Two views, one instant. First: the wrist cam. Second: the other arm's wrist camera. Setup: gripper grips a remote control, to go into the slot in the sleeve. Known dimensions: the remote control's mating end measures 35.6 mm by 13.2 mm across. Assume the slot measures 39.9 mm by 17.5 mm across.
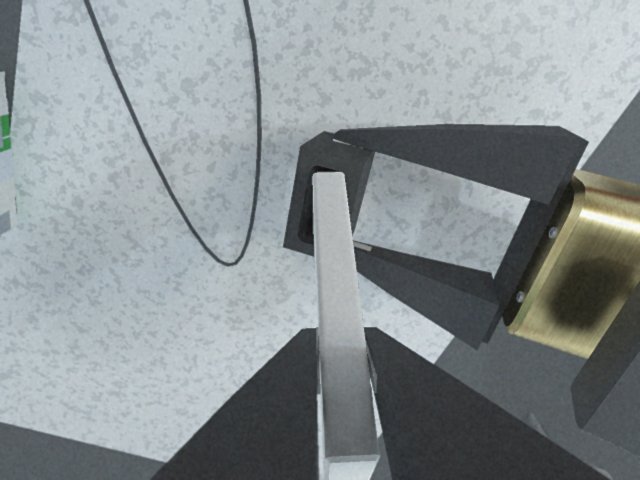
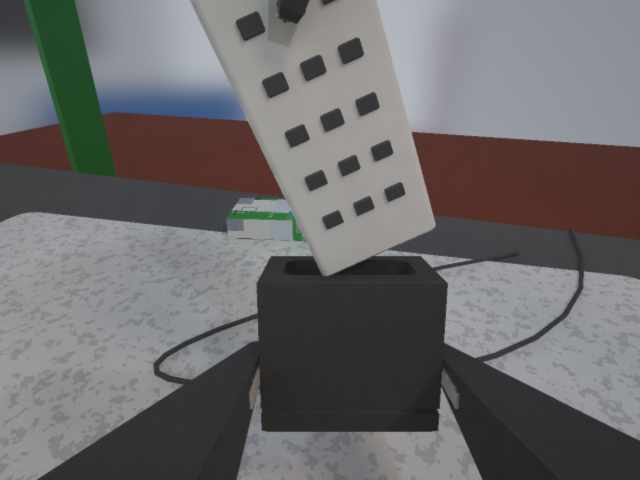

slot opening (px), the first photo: (320, 208)
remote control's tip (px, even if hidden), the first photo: (327, 202)
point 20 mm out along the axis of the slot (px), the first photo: (309, 223)
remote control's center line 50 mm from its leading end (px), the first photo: (335, 297)
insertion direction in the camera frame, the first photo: [0.24, -0.39, 0.89]
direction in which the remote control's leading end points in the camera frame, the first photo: [-0.05, -0.75, 0.66]
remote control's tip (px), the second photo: (374, 244)
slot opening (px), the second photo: (348, 267)
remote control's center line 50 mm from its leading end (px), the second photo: (312, 78)
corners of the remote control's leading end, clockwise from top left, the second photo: (319, 257), (417, 213), (433, 229), (327, 277)
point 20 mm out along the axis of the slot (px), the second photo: (349, 203)
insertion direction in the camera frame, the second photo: [0.00, 0.98, 0.20]
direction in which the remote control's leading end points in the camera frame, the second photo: [0.36, 0.78, 0.51]
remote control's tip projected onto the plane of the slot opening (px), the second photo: (373, 270)
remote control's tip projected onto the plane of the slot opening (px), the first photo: (331, 196)
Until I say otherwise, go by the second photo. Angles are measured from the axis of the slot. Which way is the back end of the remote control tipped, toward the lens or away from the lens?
Toward the lens
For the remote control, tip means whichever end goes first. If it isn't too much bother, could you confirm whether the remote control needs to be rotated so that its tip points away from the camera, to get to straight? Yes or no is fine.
No
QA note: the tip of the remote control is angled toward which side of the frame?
Right
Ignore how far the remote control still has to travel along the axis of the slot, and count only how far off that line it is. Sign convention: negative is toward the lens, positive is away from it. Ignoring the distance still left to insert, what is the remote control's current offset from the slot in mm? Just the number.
-3.3
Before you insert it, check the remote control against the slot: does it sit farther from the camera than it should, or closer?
Closer
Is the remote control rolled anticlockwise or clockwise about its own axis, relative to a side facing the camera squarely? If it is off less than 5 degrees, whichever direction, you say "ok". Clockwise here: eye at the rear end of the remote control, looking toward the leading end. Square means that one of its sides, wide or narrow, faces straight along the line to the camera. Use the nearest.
anticlockwise
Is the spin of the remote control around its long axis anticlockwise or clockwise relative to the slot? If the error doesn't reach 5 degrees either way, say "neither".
anticlockwise
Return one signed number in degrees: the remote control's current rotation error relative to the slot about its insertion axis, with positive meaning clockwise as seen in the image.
-9
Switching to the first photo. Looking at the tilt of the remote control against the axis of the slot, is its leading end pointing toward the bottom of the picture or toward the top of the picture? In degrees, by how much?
up, 25 degrees
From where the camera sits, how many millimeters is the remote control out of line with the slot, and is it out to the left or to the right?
5.4 mm, to the right
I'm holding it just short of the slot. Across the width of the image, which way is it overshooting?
To the right.
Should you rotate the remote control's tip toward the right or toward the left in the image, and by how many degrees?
Toward the right, 15°
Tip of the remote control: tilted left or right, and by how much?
Left by 15°
